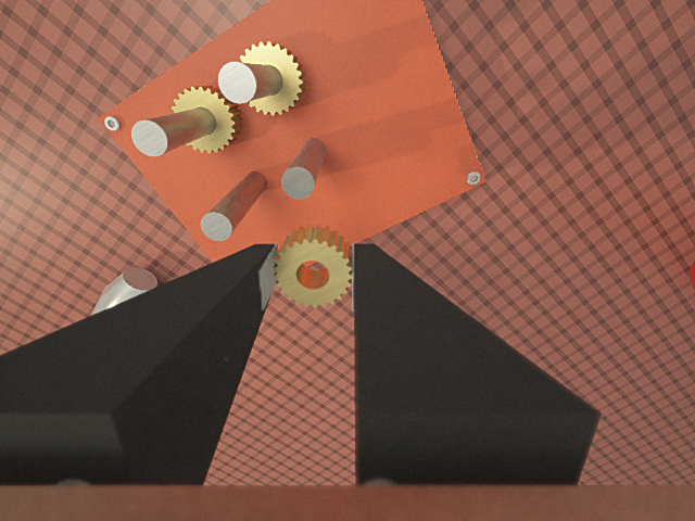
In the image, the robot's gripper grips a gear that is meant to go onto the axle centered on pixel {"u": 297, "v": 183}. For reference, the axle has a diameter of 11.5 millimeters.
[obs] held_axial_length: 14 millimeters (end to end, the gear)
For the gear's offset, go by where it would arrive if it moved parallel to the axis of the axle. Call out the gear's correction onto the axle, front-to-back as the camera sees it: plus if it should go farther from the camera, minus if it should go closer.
-25.9 mm
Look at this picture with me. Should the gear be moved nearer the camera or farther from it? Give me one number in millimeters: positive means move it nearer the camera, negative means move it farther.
+25.9 mm
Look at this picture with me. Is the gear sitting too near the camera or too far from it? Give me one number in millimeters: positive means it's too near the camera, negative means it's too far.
-25.9 mm
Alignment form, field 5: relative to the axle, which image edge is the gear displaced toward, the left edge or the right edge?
Right edge
